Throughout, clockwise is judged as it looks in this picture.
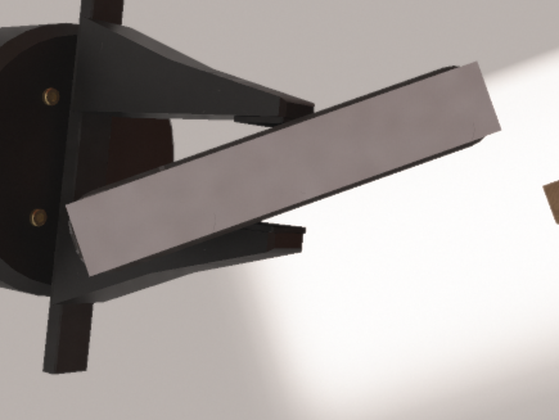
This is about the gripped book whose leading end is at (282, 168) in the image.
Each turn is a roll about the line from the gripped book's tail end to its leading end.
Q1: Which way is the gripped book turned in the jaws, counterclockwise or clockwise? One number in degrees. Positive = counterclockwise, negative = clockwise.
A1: 24

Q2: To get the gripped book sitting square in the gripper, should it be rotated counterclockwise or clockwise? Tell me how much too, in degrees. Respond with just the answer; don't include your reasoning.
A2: 24 degrees clockwise
